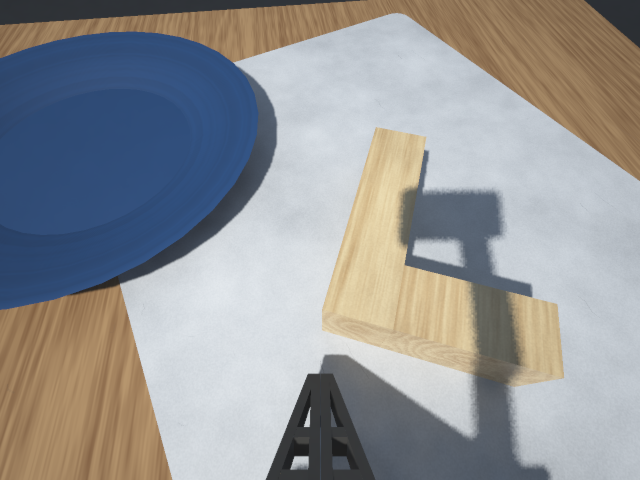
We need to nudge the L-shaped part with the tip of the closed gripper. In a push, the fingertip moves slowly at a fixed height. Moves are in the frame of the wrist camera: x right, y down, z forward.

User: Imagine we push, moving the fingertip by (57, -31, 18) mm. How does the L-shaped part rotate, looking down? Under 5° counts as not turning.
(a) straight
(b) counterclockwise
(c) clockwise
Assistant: b

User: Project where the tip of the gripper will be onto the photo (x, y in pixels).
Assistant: (446, 294)

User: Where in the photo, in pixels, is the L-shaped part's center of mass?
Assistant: (403, 259)

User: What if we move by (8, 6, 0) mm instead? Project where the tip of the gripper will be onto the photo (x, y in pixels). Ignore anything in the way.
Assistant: (341, 394)
